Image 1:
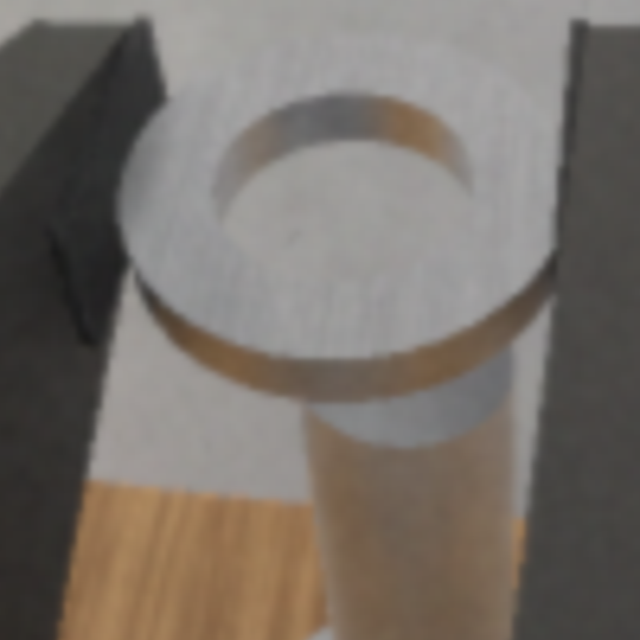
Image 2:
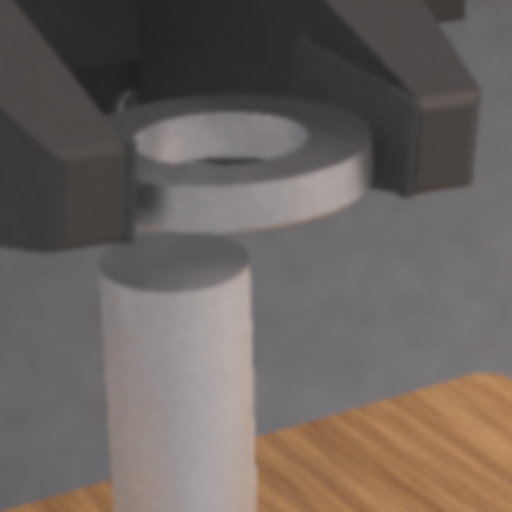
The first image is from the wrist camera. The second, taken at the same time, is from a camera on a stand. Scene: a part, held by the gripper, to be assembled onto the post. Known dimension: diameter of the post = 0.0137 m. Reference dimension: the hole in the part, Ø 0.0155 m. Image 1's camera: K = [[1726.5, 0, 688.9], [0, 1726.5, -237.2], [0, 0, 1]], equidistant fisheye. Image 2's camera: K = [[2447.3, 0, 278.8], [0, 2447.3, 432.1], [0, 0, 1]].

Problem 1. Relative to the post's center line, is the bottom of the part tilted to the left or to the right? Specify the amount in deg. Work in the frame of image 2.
Right, 1 degree

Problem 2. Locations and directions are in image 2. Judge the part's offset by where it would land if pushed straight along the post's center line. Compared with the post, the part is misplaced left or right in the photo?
Right

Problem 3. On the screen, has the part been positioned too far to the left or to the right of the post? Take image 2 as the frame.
It has been positioned too far to the right.

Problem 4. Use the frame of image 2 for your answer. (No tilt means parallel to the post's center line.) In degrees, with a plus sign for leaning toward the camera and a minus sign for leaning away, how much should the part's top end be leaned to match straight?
+4°

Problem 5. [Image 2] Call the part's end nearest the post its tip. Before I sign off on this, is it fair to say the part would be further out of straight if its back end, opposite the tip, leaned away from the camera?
Yes

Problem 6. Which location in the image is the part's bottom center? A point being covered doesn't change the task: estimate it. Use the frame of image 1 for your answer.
(349, 230)

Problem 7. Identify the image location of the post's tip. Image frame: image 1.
(405, 361)

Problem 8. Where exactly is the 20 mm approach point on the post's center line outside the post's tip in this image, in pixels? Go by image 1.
(392, 115)

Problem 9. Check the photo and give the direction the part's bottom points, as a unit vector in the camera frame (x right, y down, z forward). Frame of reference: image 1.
[-0.04, 0.85, 0.53]

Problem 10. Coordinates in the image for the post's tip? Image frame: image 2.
(174, 260)

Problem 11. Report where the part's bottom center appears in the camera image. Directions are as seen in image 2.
(222, 183)

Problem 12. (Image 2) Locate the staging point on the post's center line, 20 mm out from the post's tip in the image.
(164, 50)

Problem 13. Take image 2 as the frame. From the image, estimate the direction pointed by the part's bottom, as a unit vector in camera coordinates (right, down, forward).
[0.03, 0.91, 0.41]

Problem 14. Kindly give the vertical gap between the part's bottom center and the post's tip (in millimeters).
7.9 mm

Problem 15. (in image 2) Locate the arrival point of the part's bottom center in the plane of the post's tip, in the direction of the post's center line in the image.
(225, 264)

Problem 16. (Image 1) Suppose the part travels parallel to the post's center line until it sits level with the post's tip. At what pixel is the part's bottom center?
(356, 319)
